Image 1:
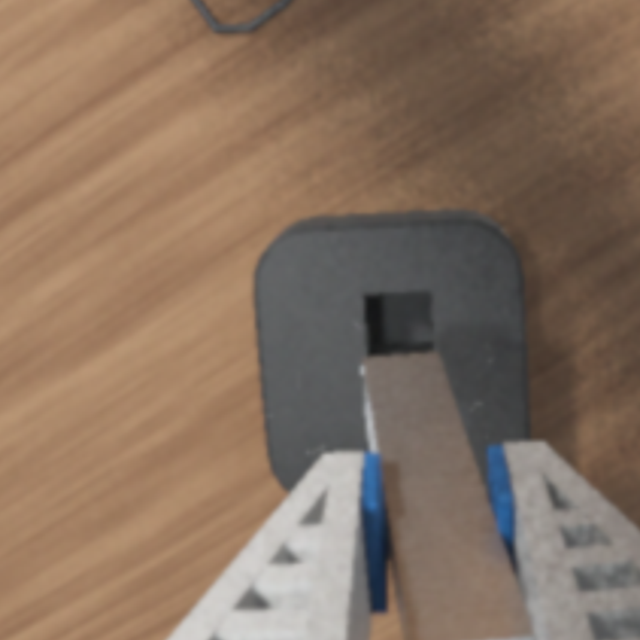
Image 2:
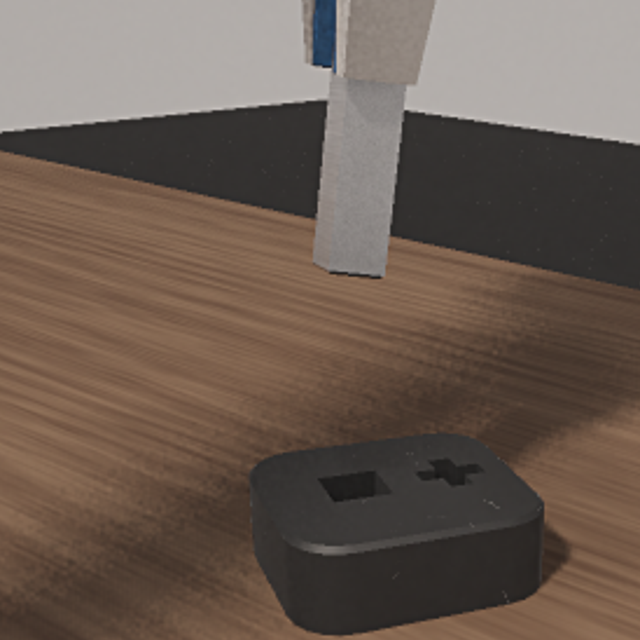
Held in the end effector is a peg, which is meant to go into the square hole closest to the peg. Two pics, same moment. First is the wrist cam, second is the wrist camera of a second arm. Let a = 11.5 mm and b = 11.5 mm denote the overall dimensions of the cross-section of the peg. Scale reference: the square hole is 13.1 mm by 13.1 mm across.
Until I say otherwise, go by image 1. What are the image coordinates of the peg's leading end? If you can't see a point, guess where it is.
(401,388)
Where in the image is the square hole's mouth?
(399,326)
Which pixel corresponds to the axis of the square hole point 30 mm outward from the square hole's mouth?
(396,362)
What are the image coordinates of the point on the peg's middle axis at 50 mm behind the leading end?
(445,568)
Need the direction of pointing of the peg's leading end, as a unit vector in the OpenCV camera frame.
[-0.20, -0.26, 0.94]
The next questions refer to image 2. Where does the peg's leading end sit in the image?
(347,273)
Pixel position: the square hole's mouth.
(354,485)
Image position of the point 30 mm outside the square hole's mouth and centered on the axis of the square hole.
(350,352)
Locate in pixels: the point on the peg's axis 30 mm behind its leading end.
(364,117)
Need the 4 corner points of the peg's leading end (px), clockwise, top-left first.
(316,266), (363,272), (379,279), (330,274)
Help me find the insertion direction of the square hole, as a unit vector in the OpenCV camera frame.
[-0.04, 0.90, 0.44]
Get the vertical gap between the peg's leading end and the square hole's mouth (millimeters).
46.3 mm
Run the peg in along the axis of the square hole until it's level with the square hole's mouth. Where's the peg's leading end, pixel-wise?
(354,484)
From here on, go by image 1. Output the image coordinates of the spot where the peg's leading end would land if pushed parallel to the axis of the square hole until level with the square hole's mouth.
(404,326)
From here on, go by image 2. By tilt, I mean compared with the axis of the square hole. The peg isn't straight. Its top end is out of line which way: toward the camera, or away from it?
away
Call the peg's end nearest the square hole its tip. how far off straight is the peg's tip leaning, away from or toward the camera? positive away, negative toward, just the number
-8°
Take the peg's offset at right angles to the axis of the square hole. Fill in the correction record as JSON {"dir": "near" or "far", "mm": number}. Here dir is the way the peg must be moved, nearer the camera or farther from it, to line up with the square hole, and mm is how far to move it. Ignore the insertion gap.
{"dir": "near", "mm": 1.0}
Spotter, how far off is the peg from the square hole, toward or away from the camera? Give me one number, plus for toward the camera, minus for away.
-1.0 mm
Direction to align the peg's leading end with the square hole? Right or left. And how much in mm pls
right, 0.1 mm
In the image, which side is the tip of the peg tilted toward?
Left
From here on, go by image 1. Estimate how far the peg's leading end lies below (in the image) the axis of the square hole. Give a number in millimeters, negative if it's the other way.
0.2
